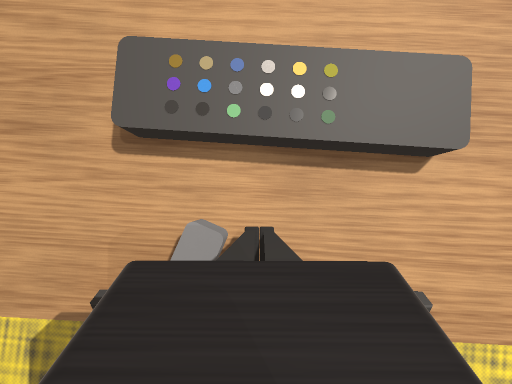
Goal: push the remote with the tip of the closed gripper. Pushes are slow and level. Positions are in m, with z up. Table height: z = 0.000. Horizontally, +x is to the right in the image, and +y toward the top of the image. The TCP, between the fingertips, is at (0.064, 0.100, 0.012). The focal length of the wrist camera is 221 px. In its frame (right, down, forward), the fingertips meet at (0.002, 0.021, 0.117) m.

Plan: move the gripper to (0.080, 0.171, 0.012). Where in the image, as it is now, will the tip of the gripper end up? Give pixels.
(287, 99)

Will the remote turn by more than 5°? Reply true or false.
false

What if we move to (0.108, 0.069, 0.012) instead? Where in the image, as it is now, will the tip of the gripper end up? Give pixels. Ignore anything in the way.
(343, 291)

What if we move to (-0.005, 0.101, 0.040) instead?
(90, 238)

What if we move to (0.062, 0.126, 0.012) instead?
(255, 182)

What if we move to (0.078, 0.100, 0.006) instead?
(284, 230)
